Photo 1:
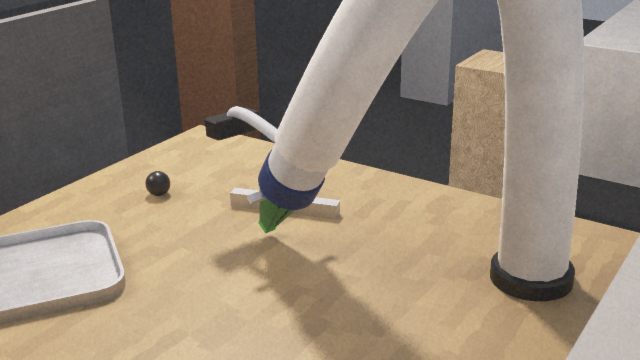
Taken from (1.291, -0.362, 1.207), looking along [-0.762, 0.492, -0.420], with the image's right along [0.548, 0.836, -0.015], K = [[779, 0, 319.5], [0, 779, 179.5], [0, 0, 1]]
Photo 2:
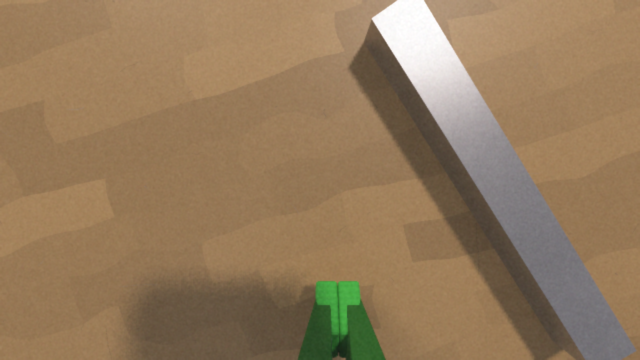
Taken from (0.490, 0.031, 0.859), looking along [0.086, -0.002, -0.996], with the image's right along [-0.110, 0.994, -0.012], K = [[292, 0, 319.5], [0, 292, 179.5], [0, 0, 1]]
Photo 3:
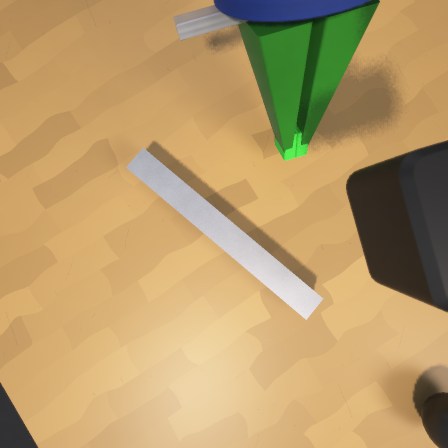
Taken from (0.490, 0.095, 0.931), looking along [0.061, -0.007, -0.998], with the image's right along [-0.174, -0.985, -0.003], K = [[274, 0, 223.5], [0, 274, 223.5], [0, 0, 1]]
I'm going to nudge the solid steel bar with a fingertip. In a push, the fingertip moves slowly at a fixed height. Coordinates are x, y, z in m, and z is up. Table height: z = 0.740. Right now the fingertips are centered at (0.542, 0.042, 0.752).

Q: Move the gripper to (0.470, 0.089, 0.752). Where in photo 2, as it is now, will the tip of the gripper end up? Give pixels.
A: (489, 116)

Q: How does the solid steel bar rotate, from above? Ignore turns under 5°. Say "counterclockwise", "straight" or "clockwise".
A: clockwise
